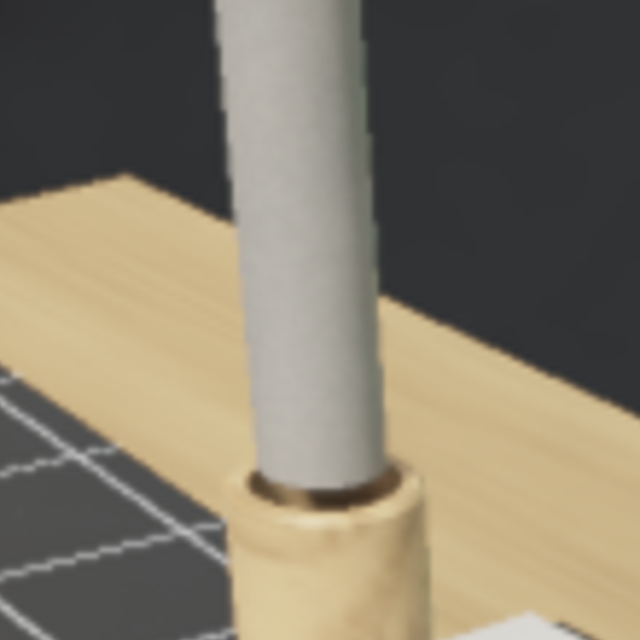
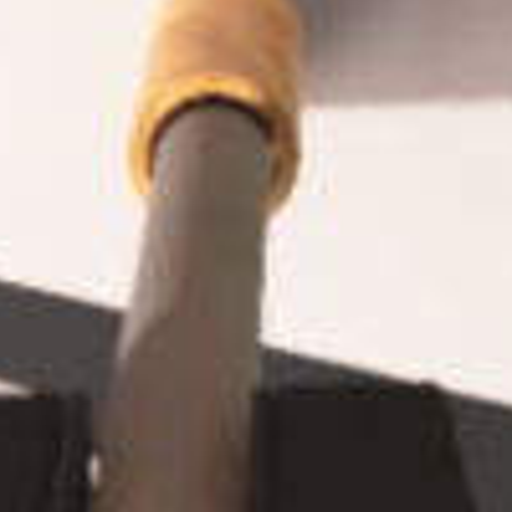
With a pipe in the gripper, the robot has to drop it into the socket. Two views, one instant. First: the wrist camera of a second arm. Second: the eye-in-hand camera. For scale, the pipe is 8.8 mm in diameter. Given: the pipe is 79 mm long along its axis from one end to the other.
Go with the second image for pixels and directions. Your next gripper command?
It's lined up and straight, so push it straight in.
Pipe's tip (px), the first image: [322, 462]
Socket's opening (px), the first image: [324, 480]
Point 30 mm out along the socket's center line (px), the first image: [291, 20]
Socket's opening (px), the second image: [213, 158]
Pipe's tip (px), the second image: [213, 163]
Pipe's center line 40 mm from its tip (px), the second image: [183, 415]
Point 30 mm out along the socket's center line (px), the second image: [193, 332]
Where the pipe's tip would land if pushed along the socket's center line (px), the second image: [214, 157]
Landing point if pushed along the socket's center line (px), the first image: [324, 479]
